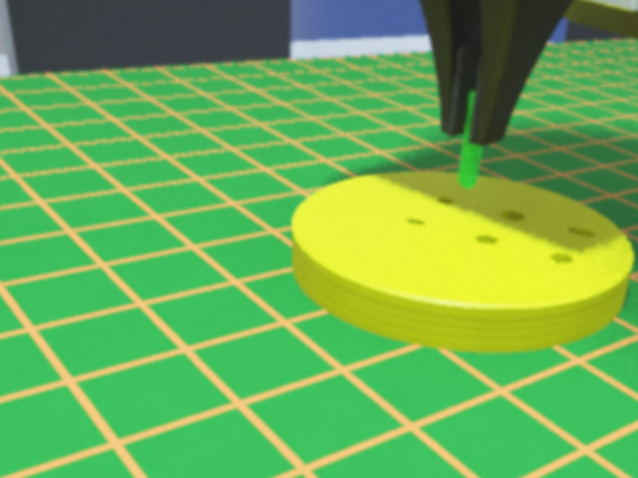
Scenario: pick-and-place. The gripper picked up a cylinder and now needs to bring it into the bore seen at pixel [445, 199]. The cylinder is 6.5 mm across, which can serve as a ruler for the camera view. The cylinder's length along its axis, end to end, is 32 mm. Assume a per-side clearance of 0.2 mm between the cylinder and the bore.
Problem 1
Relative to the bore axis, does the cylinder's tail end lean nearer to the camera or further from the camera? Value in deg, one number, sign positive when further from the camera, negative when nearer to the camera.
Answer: -1.3
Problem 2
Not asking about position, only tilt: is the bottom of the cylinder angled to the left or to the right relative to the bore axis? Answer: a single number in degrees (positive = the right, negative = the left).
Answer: -1.7
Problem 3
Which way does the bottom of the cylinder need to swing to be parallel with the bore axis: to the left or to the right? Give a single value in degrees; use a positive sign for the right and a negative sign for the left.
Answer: 1.7
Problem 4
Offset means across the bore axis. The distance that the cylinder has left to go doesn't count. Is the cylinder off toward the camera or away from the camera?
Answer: toward the camera
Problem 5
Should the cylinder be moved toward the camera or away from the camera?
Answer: away from the camera
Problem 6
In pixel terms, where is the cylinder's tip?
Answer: [466, 187]
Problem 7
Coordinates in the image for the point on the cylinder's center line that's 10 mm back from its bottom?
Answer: [470, 159]
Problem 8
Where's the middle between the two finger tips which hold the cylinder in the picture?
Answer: [472, 137]
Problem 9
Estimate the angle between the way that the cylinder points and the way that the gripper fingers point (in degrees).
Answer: 0.0
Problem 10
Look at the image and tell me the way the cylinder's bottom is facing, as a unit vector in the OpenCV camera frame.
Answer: [-0.12, 0.84, 0.53]
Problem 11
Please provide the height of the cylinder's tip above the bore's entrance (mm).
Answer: 7
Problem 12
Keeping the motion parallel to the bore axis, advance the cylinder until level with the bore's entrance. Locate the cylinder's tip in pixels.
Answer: [464, 208]
